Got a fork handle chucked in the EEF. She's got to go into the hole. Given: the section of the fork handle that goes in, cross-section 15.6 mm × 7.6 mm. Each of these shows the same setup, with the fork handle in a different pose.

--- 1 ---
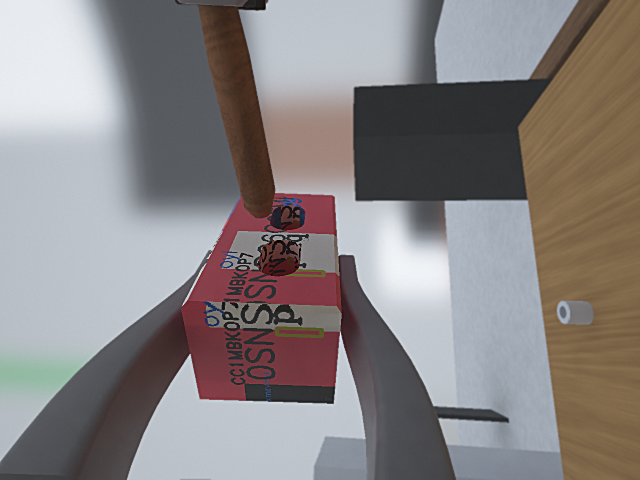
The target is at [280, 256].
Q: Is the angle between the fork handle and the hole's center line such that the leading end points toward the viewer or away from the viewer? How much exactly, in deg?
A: Away, 1 degree

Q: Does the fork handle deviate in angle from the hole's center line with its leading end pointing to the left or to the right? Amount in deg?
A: Right, 9 degrees

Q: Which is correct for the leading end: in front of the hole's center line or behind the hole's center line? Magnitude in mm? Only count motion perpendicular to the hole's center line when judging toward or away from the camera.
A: Behind, 1.5 mm

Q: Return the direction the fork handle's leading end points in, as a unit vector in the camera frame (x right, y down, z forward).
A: [0.11, 0.84, 0.53]

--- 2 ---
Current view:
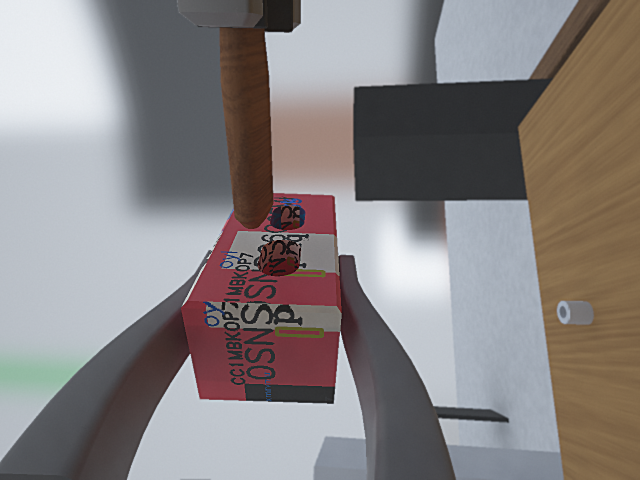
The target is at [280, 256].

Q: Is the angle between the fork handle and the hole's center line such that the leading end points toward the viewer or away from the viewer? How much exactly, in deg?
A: Away, 3 degrees

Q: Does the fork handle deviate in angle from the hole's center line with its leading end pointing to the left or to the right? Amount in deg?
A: 0 degrees

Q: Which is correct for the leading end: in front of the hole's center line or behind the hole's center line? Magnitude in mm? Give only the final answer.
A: Behind, 3.3 mm

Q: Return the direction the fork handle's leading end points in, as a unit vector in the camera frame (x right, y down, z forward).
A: [-0.04, 0.84, 0.55]

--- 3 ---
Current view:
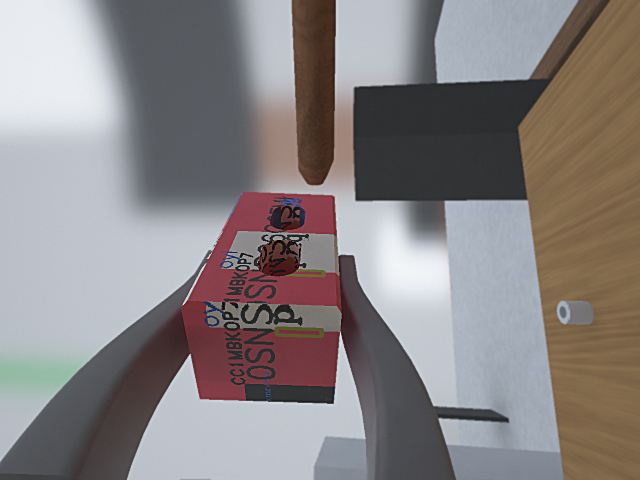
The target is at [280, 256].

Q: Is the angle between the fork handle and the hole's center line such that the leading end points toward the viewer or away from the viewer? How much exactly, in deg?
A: Away, 2 degrees

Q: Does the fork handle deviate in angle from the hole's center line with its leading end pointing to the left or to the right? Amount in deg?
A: Right, 3 degrees

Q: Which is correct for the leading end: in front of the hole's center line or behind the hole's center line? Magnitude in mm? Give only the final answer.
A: In front, 0.9 mm

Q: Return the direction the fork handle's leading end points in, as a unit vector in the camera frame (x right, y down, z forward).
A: [0.01, 0.85, 0.53]

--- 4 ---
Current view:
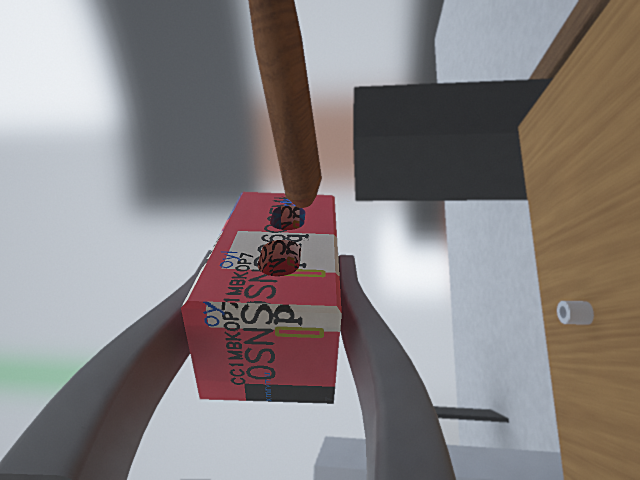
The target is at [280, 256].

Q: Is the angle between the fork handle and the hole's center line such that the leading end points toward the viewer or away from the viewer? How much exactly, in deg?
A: Away, 3 degrees

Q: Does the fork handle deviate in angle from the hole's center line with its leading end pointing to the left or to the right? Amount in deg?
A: Right, 10 degrees

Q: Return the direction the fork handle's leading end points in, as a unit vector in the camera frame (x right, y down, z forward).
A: [0.13, 0.83, 0.54]

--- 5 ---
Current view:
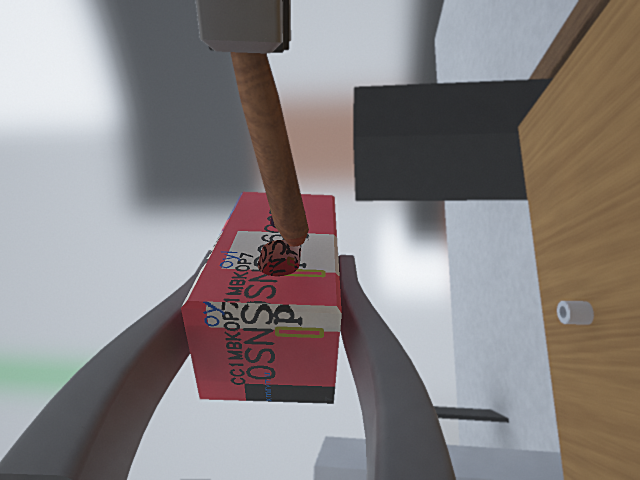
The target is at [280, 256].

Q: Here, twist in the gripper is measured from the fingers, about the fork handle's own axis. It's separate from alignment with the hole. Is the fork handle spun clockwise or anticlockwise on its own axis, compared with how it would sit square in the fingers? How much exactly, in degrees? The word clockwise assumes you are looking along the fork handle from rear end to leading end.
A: Anticlockwise, 22 degrees

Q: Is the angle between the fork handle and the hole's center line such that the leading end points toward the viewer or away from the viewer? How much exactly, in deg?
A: Toward, 3 degrees

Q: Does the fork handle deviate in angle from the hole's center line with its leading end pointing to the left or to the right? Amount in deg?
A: Right, 12 degrees

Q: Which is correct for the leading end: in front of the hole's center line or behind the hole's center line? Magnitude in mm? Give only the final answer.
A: In front, 2.6 mm

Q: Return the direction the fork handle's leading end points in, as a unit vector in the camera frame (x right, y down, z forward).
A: [0.18, 0.87, 0.46]

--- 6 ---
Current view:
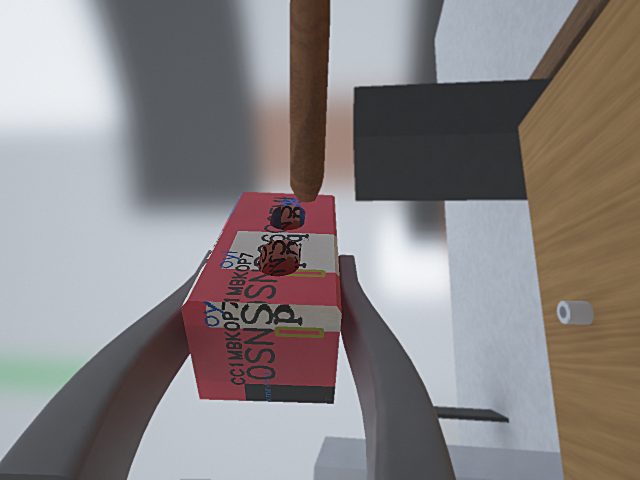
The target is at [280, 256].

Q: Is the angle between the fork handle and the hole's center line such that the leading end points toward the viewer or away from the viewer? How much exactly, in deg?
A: Toward, 3 degrees

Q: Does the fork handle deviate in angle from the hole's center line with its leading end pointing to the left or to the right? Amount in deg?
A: 0 degrees

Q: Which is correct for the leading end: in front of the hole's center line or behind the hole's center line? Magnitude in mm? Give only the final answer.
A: In front, 8.1 mm

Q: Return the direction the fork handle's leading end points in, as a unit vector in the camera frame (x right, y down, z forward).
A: [-0.03, 0.89, 0.46]

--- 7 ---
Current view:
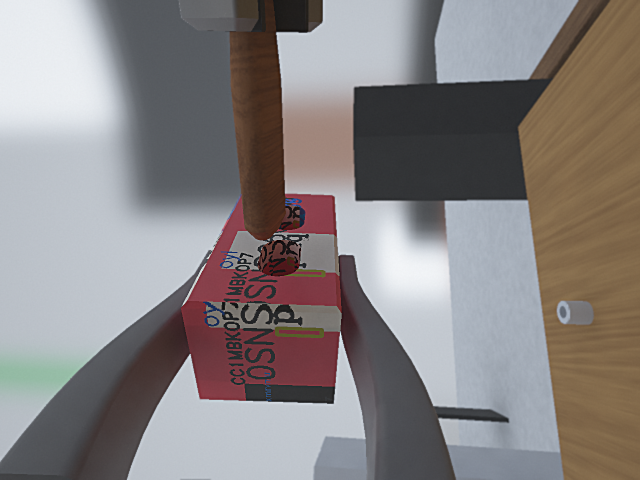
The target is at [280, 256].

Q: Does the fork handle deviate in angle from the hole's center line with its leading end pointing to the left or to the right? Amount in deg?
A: Right, 1 degree

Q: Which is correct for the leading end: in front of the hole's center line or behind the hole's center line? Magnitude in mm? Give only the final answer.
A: In front, 3.1 mm

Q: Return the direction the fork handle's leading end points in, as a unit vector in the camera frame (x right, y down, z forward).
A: [-0.02, 0.87, 0.50]

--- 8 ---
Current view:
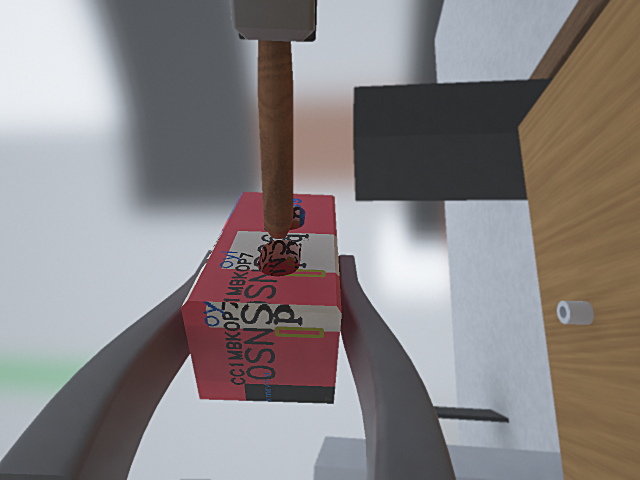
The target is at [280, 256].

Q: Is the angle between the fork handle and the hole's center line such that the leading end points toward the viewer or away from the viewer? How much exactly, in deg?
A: 0 degrees

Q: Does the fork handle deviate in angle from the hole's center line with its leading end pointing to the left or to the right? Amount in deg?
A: 0 degrees

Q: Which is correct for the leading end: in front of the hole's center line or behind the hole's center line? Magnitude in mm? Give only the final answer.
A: 0.0 mm

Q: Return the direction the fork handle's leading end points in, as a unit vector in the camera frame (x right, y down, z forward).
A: [-0.04, 0.87, 0.50]
